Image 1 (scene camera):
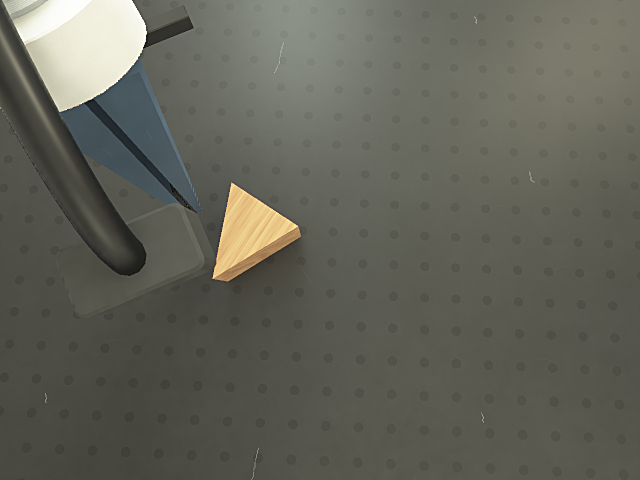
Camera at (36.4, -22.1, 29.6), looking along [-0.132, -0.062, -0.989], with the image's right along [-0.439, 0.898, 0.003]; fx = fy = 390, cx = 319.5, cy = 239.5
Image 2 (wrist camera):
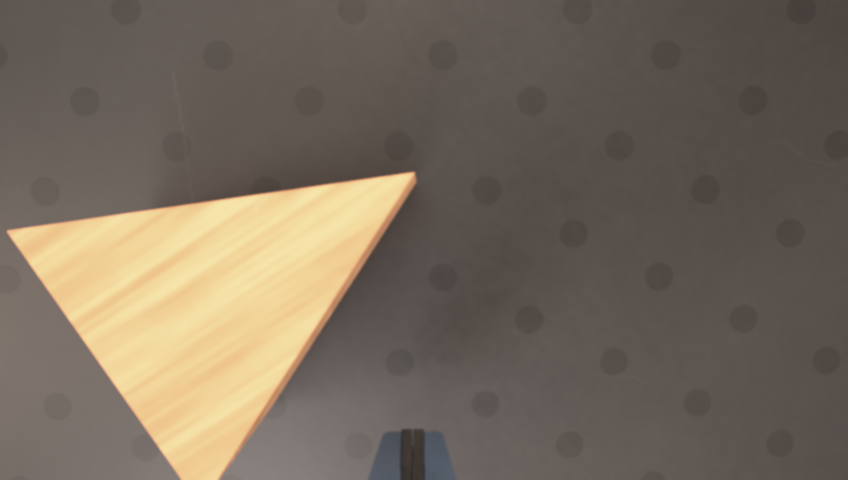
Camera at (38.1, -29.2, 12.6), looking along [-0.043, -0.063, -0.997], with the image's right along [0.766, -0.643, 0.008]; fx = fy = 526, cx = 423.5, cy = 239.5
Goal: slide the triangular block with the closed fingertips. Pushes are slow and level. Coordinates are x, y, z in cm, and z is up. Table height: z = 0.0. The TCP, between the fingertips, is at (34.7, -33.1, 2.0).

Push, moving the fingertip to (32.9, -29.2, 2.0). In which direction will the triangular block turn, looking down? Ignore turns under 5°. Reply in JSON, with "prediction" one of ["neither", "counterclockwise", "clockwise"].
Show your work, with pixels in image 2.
The push goes from (413, 447) to (225, 362).
In image 2, it goes mostly left.
The center of mass is at (250, 284).
The push's line passes below the center of mass.
Pushing left, below the center of mass, turns it clockwise.
Answer: {"prediction": "clockwise"}
